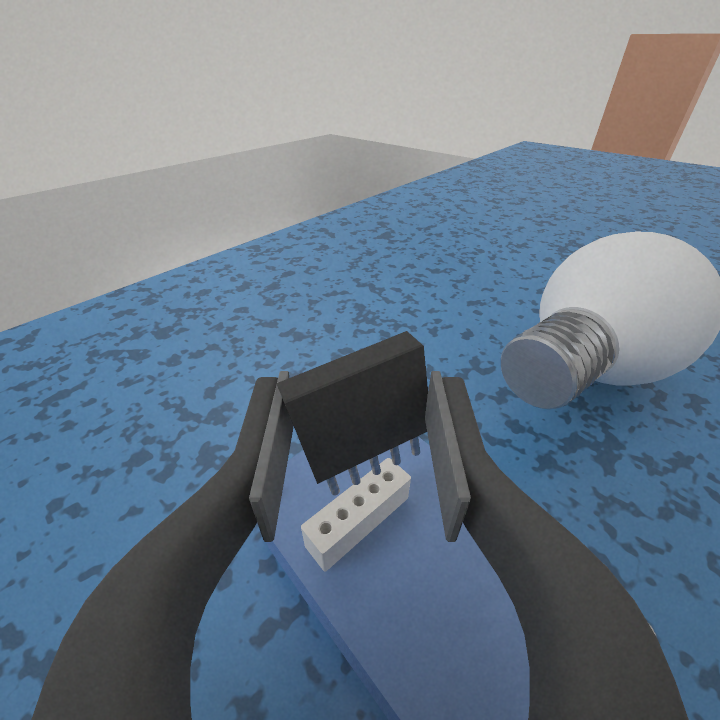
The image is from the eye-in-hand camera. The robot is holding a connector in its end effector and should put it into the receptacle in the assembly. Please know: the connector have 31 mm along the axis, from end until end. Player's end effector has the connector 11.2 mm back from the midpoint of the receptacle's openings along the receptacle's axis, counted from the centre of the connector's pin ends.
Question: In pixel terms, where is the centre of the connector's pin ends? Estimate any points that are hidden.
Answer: [376, 471]

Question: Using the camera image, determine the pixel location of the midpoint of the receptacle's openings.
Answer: [358, 500]

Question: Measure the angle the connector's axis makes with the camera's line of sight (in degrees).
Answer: 38

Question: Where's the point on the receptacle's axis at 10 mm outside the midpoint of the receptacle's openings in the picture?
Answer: [358, 476]

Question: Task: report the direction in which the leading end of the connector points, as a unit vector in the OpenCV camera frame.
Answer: [0.18, 0.79, 0.59]

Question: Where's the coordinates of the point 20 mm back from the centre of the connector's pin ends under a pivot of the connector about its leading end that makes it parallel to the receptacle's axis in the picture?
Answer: [379, 410]

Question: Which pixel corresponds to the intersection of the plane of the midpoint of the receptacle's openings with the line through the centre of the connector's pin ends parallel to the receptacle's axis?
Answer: [375, 498]

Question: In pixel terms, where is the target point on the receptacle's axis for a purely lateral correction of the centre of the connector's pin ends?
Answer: [358, 473]

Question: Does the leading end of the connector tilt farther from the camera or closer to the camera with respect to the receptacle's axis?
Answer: Closer

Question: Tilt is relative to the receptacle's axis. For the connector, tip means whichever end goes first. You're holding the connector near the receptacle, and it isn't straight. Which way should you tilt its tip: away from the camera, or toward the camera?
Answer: away

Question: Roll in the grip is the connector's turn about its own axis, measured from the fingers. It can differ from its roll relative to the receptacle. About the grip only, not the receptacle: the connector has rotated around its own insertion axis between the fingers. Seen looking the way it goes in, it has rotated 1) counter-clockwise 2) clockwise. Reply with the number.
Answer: 1

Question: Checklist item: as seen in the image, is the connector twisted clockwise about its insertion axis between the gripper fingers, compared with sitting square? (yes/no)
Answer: No

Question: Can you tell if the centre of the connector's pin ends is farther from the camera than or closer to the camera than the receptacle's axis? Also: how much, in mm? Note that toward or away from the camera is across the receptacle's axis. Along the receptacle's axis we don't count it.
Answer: 0.8 mm farther

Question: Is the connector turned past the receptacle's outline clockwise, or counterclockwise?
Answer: clockwise

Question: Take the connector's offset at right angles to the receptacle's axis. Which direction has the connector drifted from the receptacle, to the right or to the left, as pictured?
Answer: It has drifted to the right.

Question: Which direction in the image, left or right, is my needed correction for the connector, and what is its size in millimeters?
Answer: Left, 4.0 mm

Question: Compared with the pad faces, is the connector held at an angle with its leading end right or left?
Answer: Right

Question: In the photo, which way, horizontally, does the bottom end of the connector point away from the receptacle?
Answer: Right
